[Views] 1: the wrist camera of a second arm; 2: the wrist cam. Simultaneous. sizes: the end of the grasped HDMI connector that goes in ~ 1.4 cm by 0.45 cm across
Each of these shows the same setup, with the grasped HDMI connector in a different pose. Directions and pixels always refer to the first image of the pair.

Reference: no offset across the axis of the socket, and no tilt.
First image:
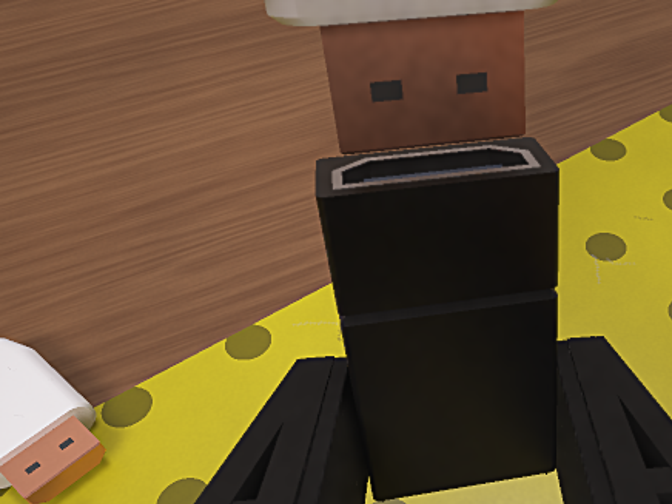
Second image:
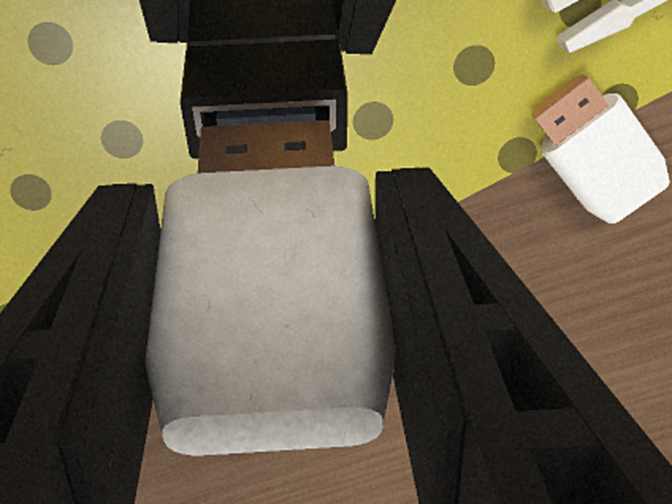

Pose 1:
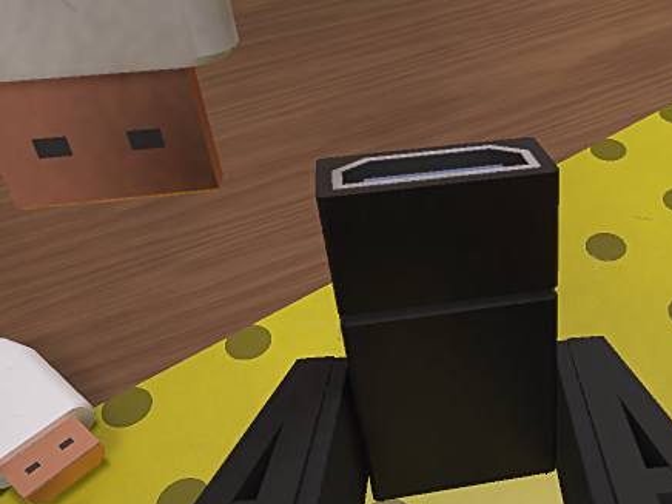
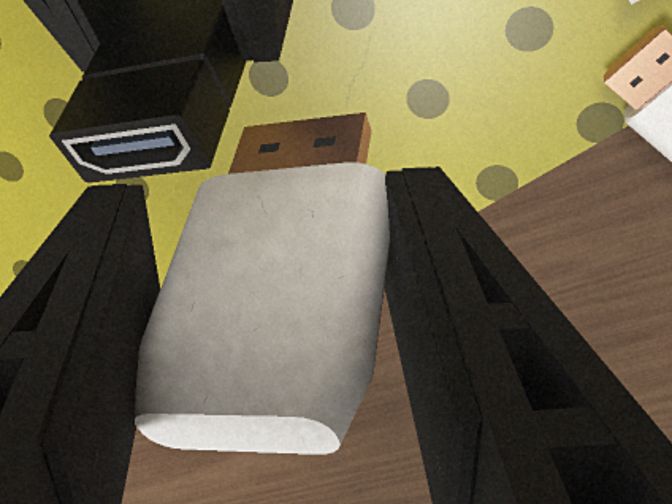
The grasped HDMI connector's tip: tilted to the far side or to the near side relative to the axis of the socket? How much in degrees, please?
far side, 2 degrees
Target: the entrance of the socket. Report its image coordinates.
(433, 164)
